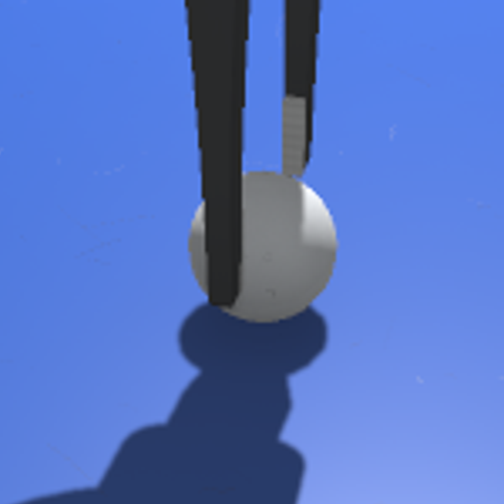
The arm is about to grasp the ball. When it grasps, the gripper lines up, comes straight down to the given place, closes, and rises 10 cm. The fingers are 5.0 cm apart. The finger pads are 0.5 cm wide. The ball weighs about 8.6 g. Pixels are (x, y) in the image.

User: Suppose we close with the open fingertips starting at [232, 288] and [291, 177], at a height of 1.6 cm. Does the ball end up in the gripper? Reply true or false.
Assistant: true
